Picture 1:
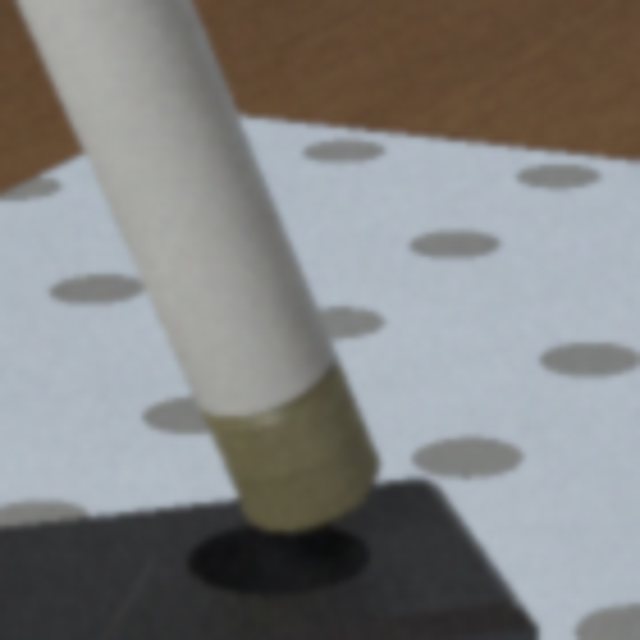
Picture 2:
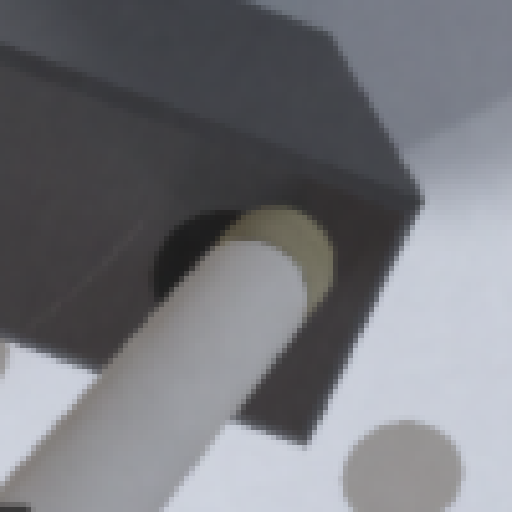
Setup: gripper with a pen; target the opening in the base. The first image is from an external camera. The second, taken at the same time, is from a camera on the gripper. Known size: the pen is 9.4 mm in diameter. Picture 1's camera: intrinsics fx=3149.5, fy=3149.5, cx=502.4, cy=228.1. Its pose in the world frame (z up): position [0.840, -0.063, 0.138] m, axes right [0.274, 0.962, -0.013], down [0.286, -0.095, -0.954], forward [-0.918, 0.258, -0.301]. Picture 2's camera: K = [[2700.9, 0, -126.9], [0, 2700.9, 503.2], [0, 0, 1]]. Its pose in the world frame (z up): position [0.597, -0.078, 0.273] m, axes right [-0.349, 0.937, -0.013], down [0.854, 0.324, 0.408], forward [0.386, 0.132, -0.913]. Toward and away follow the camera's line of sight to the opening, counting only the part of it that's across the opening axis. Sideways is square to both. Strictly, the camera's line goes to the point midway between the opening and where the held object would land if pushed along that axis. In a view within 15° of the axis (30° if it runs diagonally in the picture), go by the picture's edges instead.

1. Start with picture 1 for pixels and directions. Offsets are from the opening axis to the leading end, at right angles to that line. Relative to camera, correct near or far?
Near
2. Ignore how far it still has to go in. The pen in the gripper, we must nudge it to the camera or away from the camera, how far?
To the camera, 5 mm.
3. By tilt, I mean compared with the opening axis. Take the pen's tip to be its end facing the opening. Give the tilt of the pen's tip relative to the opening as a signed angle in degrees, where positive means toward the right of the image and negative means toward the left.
+18°
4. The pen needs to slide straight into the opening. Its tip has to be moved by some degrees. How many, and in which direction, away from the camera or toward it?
12 degrees, toward the camera.
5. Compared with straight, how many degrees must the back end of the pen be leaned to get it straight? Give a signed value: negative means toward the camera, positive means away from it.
+12°
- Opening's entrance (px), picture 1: (278, 557)
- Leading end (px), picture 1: (317, 495)
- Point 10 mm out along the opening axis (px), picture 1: (273, 410)
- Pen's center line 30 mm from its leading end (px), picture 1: (150, 107)
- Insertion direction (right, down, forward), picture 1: [0.01, 0.95, 0.30]
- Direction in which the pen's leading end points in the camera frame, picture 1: [0.30, 0.82, 0.49]
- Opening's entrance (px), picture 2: (220, 276)
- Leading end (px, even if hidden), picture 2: (280, 257)
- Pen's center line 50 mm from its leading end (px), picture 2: (96, 482)
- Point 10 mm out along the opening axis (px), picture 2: (233, 317)
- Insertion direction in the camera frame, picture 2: [0.01, -0.41, 0.91]
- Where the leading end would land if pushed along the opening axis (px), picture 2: (277, 248)
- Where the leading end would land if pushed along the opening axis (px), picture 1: (318, 528)
